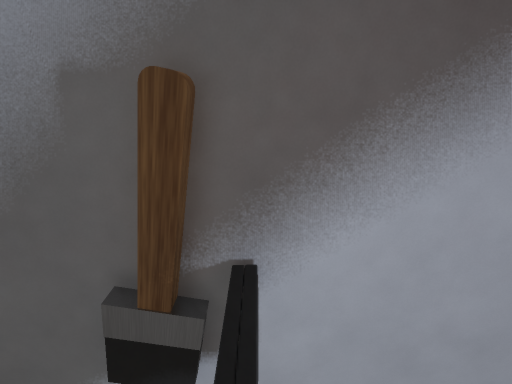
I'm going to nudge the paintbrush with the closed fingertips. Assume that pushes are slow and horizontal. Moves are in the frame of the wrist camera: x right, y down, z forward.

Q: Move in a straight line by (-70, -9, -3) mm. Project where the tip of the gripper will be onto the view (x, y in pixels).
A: (115, 265)

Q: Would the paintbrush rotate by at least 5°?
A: Yes
